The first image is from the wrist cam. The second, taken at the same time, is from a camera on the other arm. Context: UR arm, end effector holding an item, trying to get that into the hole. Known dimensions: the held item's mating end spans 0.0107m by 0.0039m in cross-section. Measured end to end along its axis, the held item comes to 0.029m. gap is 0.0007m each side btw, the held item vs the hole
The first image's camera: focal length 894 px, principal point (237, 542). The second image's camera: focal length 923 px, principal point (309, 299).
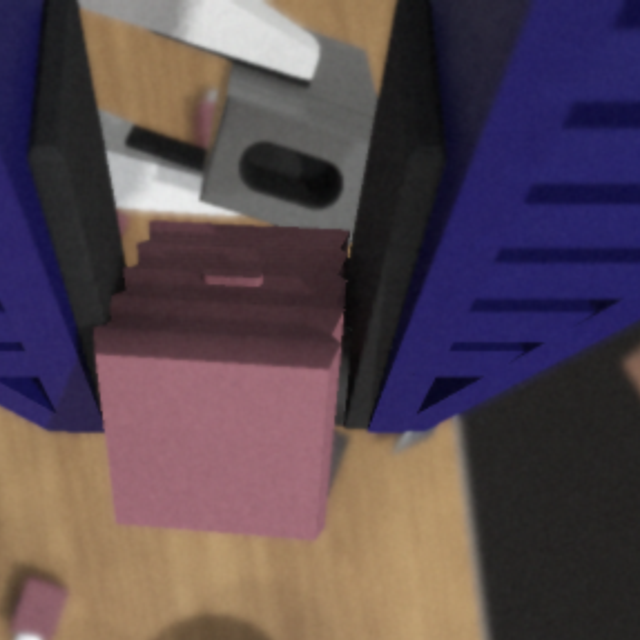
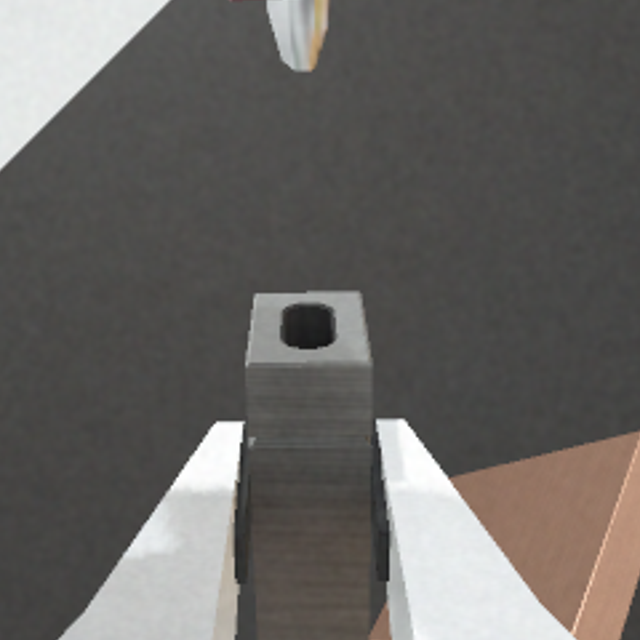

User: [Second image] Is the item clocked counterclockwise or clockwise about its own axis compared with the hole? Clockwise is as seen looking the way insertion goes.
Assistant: Counterclockwise
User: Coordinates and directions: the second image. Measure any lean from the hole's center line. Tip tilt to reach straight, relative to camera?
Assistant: 5° toward the camera.
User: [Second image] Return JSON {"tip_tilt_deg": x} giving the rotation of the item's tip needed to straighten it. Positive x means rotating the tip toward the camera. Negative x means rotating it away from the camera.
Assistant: {"tip_tilt_deg": 5}
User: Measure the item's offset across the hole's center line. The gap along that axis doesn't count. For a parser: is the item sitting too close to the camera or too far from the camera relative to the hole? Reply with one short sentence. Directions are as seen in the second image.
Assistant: It is too close to the camera.
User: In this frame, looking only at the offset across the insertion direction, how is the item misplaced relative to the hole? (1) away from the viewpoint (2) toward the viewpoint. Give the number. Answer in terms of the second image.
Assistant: 2
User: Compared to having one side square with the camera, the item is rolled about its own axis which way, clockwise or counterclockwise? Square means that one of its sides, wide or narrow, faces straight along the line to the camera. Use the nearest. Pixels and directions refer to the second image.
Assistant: Counterclockwise
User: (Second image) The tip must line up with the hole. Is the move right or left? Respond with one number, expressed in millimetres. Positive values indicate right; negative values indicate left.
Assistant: 0.6
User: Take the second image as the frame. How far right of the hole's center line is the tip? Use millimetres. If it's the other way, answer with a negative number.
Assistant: -0.6
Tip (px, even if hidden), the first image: (256, 276)
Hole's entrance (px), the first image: (291, 176)
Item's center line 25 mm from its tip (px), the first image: (219, 424)
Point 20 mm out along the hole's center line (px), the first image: (292, 251)
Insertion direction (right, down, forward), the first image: [0.04, -0.68, 0.73]
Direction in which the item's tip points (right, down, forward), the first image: [0.12, -0.66, 0.74]
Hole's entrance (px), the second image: (308, 324)
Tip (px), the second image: (298, 63)
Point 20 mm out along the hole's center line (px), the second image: (305, 147)
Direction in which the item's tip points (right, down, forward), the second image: [0.01, 0.89, 0.46]
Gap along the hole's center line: 29.0 mm
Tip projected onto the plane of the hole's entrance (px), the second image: (303, 339)
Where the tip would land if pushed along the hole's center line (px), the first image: (261, 162)
